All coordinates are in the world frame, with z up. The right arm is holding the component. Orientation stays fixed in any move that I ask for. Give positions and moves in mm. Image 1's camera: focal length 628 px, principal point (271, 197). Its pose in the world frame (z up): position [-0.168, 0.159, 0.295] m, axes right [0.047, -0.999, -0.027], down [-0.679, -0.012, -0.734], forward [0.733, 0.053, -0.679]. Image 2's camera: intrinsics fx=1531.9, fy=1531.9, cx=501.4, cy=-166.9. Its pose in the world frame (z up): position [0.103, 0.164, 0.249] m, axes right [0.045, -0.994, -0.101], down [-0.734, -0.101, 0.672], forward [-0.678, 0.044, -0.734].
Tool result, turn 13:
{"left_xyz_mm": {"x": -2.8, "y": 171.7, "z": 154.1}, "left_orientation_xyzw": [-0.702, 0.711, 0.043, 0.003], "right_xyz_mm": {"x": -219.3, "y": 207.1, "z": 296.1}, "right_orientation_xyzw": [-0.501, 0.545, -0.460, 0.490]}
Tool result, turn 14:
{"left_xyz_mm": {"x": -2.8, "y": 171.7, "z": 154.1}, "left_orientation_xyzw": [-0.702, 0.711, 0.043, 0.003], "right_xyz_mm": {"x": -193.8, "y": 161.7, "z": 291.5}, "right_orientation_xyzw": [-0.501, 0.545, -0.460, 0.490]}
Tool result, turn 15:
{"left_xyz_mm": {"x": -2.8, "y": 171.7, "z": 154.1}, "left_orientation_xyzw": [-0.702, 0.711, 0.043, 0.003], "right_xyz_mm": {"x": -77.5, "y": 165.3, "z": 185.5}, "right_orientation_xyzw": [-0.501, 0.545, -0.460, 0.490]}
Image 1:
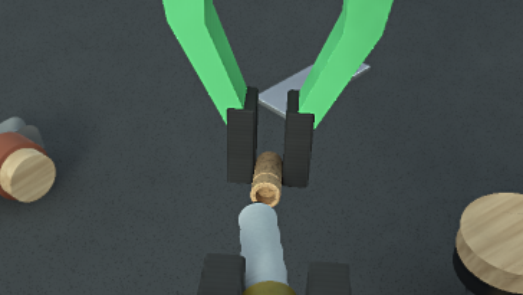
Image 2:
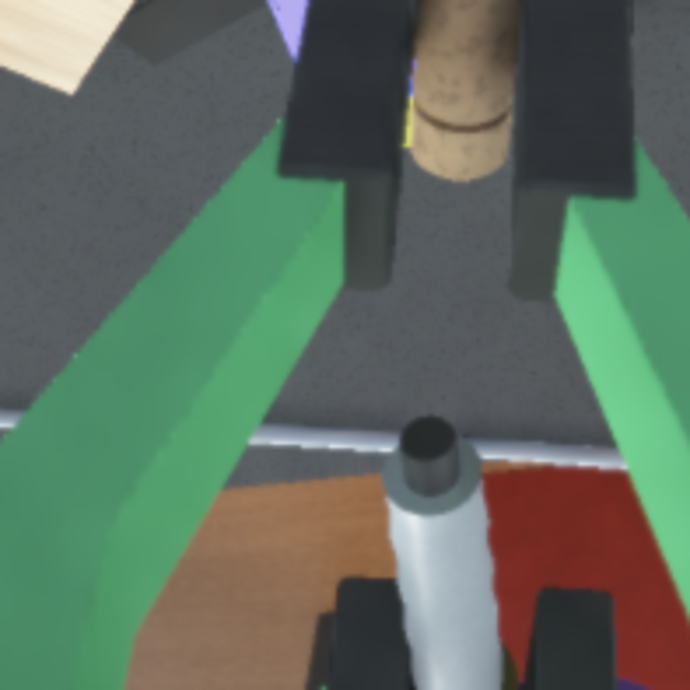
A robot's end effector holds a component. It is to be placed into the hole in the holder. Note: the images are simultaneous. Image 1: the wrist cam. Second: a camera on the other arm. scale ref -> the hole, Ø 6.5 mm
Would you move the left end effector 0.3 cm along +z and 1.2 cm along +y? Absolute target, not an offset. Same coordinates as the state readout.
{"x": -2.8, "y": 183.7, "z": 157.1}
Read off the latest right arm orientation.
[-0.501, 0.545, -0.460, 0.490]
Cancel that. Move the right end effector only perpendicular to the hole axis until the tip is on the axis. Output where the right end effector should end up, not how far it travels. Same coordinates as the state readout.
{"x": -80.1, "y": 164.9, "z": 174.3}
